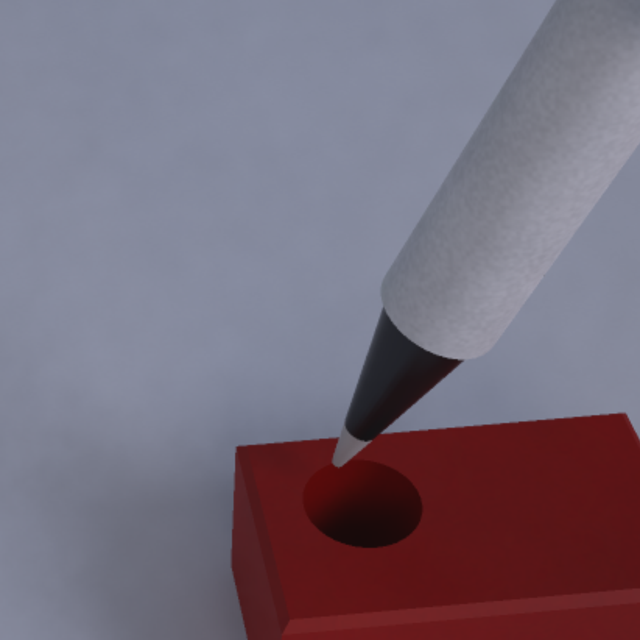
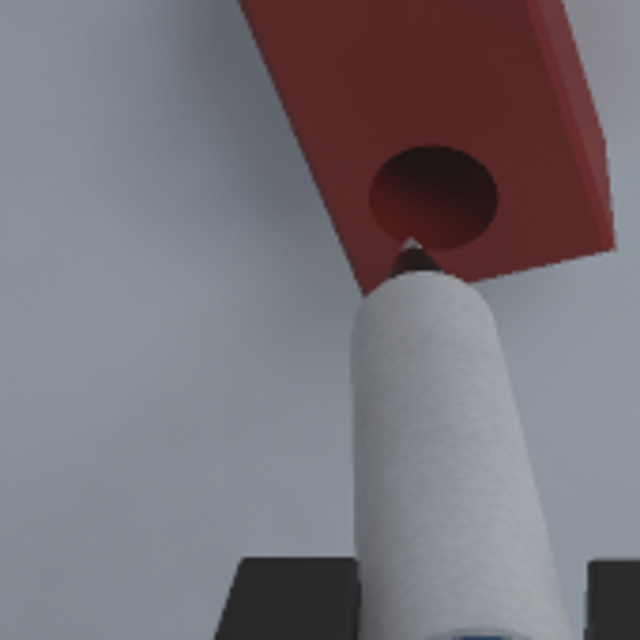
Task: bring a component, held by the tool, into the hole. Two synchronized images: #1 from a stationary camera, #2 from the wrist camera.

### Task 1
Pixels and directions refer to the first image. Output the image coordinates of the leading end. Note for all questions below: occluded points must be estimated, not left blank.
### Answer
(337, 462)
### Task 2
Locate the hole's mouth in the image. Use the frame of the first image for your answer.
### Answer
(362, 502)
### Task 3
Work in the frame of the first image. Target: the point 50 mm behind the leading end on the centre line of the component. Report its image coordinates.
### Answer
(510, 203)
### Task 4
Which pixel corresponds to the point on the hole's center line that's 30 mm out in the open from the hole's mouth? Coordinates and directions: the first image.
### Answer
(380, 328)
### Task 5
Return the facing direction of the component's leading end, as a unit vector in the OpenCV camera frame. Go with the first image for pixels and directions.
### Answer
[-0.26, 0.68, 0.68]
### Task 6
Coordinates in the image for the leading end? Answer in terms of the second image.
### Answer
(410, 244)
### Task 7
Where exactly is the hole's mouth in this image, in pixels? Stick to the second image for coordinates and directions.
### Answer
(433, 199)
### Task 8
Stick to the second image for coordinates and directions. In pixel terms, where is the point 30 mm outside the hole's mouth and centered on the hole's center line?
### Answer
(427, 365)
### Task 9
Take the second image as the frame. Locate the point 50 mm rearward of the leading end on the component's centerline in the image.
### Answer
(433, 414)
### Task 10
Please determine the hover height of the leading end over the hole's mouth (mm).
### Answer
4.1 mm
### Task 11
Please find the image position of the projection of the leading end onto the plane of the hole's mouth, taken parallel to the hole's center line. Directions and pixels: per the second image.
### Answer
(411, 224)
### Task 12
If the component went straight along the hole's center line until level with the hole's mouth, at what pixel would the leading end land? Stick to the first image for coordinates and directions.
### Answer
(335, 484)
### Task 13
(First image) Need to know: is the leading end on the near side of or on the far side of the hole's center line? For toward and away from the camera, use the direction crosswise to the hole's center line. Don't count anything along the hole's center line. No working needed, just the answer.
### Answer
far side
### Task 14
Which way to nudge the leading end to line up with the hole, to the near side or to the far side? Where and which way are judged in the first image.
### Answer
near side
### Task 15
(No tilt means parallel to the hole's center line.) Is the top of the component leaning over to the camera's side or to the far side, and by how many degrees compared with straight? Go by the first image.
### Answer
To the camera's side, 5 degrees.
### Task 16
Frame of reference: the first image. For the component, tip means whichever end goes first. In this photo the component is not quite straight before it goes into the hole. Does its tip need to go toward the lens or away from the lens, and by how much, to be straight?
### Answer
Toward the lens, 5°
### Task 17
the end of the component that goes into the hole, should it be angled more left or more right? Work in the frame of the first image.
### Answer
right
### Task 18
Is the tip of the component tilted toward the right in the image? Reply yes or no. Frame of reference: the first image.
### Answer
no
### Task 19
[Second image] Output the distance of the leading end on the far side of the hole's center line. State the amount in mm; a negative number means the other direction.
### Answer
3.8
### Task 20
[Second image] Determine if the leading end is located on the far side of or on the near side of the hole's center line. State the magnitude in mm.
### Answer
far side, 3.8 mm
